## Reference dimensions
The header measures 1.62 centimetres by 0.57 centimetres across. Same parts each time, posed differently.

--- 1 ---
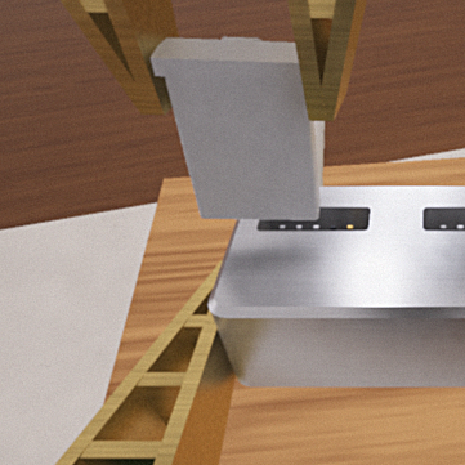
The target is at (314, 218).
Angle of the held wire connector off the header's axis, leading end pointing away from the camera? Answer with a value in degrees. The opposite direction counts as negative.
-1

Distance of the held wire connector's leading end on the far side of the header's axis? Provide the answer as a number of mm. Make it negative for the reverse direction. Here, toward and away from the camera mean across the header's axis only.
-2

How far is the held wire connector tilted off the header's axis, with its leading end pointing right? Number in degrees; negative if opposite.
-4

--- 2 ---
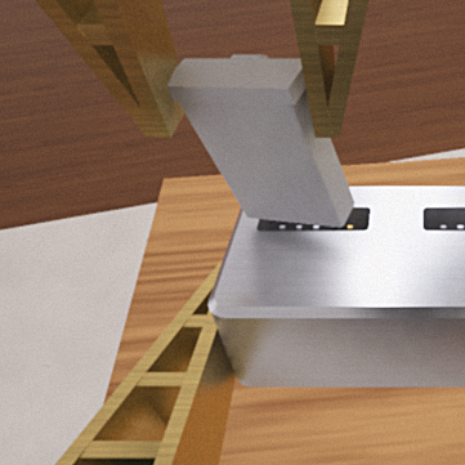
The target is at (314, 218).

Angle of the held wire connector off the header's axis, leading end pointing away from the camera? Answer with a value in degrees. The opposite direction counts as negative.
3

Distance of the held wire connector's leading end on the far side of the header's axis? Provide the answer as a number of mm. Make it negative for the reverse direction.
-1

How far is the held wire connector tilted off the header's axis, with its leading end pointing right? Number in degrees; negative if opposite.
12

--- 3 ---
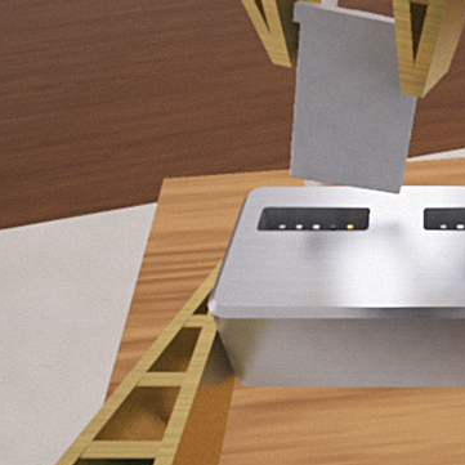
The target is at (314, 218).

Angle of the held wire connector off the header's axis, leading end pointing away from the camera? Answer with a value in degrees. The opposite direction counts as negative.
-14

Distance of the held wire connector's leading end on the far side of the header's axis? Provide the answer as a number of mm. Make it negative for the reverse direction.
1

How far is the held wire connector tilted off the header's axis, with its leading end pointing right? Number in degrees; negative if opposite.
-14

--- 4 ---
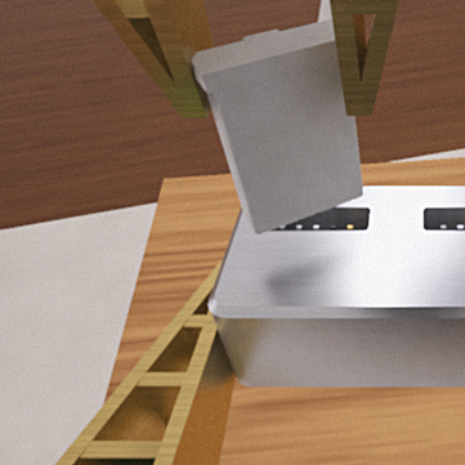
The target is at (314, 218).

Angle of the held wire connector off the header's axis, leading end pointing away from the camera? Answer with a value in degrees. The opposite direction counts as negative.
0

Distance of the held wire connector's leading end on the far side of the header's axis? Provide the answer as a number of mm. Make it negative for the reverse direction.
-4

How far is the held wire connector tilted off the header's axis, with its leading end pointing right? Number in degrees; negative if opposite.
1

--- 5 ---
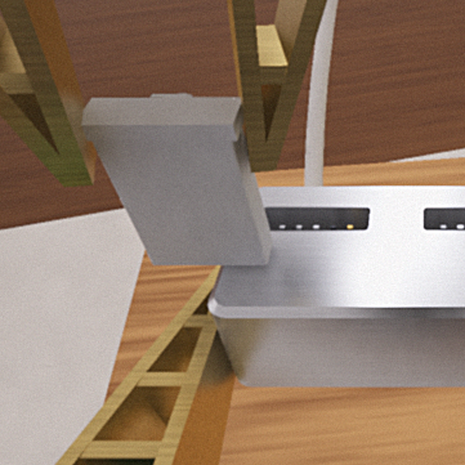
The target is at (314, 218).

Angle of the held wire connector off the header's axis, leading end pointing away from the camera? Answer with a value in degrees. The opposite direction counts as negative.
2

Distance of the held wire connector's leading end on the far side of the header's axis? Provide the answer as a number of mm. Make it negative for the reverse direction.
-3

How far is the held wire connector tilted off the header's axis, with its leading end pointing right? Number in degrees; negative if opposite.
1

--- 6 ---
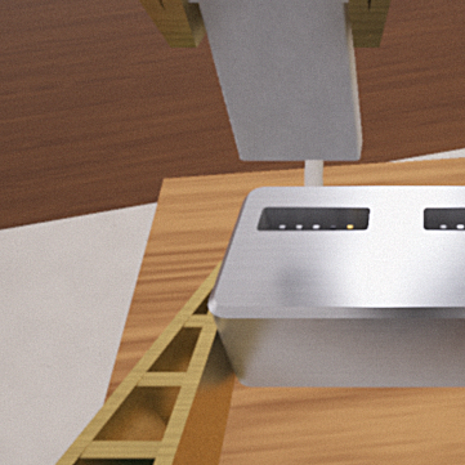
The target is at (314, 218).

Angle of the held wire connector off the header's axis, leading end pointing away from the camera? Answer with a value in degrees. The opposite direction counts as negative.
0

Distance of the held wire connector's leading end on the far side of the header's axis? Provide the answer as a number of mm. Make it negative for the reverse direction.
0

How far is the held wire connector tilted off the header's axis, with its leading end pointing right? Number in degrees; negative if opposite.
0

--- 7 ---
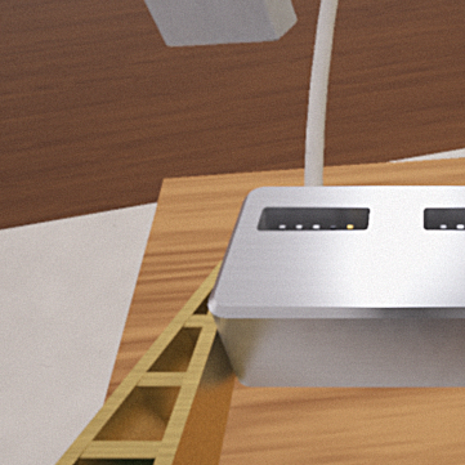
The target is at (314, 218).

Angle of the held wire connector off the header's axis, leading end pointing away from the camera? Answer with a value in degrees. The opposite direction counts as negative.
-4

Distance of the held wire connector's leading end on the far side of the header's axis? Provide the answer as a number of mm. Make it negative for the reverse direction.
2

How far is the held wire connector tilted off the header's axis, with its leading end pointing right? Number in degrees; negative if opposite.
10

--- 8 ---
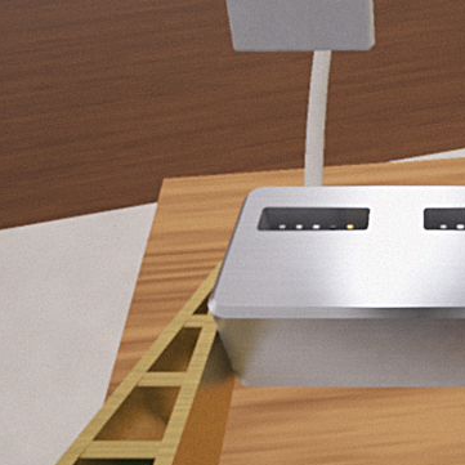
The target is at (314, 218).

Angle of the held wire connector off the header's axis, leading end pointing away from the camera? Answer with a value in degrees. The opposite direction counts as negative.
-17

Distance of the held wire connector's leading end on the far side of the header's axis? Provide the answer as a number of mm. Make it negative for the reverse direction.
-1

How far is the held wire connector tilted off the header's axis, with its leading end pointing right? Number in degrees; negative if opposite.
-3
